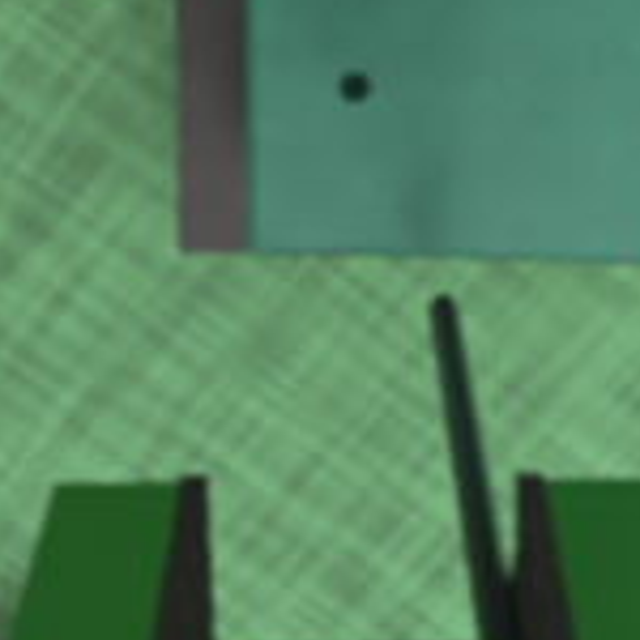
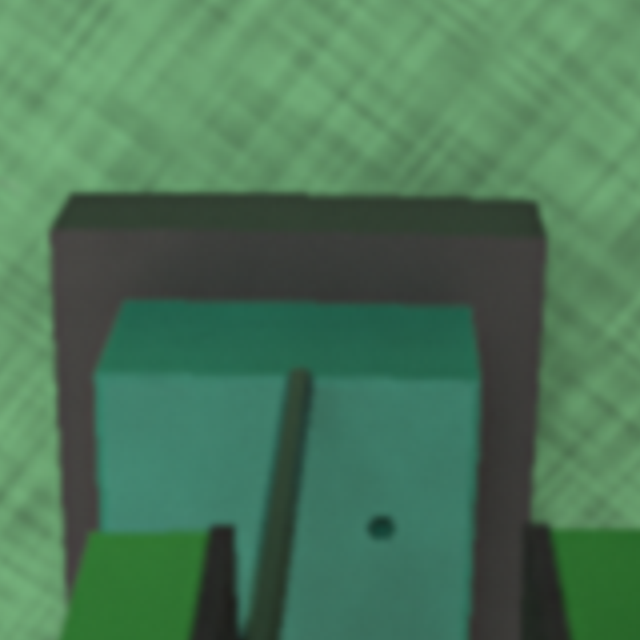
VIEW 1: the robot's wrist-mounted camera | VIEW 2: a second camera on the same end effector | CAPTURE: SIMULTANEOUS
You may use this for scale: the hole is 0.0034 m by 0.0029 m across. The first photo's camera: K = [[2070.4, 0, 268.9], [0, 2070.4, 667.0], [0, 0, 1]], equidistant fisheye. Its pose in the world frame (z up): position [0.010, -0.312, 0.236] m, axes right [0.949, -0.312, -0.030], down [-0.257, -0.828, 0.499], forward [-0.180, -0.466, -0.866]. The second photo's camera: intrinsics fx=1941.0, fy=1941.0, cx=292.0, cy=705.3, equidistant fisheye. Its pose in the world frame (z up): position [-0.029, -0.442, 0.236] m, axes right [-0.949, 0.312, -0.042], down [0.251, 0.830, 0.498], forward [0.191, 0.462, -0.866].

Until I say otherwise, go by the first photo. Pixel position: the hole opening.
(354, 87)

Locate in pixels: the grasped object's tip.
(443, 307)

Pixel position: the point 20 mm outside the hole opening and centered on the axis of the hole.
(356, 143)

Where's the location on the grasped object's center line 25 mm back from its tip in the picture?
(460, 409)

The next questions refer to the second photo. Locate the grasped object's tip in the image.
(300, 379)

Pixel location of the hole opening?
(381, 528)

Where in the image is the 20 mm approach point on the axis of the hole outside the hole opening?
(381, 612)

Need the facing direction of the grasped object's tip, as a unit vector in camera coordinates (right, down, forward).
[0.06, -0.50, 0.87]

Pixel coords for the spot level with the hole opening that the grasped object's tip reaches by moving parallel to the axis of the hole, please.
(302, 356)

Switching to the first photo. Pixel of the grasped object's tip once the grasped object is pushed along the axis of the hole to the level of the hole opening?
(439, 283)

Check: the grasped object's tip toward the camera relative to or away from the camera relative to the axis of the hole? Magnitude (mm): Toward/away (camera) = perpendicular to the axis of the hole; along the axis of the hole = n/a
20 mm away

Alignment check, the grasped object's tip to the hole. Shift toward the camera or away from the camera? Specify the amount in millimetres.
20 mm toward

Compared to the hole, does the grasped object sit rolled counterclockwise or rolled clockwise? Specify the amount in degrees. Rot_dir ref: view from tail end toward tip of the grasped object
Can't tell exactly from this view: probably between 3° clockwise and 29° counterclockwise. A closer look or another angle would help.

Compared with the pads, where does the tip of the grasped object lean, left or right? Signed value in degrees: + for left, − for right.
1

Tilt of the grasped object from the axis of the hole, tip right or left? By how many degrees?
1° left
